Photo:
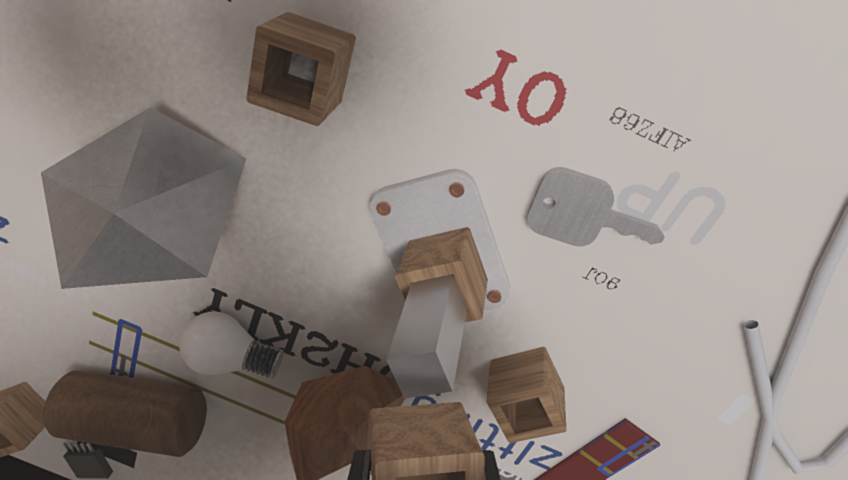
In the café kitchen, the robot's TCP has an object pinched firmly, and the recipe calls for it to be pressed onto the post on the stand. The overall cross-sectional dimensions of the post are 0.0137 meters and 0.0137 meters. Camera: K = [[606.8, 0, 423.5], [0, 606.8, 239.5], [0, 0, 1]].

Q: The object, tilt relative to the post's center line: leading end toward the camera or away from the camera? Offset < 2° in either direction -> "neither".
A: away
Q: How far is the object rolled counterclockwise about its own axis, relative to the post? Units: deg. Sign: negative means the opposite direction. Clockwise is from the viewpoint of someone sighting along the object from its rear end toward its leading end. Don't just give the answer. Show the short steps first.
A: Across its leading end, its midline runs from [370, 451] to [462, 442]
Matched to the post, that would run from [373, 464] to [459, 429]
So it's rolled about 19° clockwise
So: -19
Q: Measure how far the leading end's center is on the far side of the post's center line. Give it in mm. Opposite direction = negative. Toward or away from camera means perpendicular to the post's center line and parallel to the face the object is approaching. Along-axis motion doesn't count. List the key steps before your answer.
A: Leading end at [416, 446], post at [419, 375]
Gap along the axis ≈ 18.3 mm
Pushed straight on, it lands at [428, 392]
Its miss has a component of 14.1 px away from the camera
Scale that way ≈ 2.81 px/mm
Offset = 14.1 / 2.81 = 5.0 mm
So: 5.0
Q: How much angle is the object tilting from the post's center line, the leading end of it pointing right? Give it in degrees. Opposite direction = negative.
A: -14
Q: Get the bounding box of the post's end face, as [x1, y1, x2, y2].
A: [386, 351, 452, 398]
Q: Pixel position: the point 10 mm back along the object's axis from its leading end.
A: [422, 471]
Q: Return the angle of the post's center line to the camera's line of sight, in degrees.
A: 44
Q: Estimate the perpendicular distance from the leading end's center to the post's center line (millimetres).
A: 6.1
